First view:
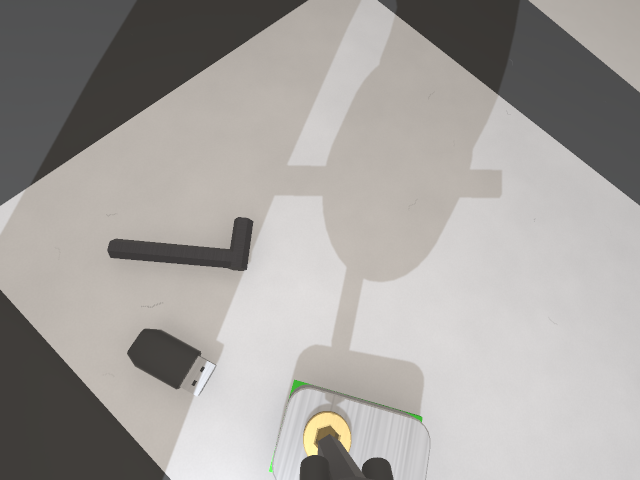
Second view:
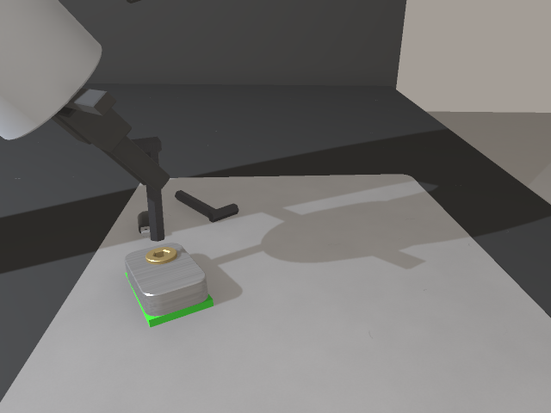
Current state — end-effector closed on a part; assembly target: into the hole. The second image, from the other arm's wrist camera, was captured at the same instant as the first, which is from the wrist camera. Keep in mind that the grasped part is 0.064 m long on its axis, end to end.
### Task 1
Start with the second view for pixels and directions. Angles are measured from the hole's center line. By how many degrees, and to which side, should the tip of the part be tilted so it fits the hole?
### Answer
3° to the right

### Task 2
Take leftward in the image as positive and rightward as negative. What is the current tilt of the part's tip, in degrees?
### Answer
3°

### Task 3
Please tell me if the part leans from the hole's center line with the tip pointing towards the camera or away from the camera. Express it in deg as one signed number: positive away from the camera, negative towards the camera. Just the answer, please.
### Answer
0

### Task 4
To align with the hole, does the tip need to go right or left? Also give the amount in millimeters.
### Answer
Right, 0.8 mm

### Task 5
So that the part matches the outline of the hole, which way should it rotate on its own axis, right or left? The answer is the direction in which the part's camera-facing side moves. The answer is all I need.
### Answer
Left

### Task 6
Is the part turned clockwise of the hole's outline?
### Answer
No.

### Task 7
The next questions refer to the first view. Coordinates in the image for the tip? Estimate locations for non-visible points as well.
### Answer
(328, 448)

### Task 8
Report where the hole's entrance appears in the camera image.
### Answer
(327, 439)

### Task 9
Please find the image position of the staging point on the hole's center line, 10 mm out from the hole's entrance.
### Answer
(329, 445)

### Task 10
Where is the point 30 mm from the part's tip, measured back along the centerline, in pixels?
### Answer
(339, 471)

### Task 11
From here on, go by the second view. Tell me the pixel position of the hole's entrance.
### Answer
(161, 253)

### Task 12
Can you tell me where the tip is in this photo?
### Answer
(157, 238)

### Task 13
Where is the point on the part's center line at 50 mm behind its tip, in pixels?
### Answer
(151, 161)

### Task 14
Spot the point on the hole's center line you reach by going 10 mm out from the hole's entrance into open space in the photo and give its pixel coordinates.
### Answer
(159, 239)

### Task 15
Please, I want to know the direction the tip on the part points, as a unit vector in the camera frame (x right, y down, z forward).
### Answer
[-0.02, 0.94, 0.34]

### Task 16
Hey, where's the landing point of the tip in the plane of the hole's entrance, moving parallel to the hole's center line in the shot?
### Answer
(160, 253)

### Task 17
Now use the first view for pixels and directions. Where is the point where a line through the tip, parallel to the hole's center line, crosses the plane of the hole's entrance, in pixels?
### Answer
(326, 441)
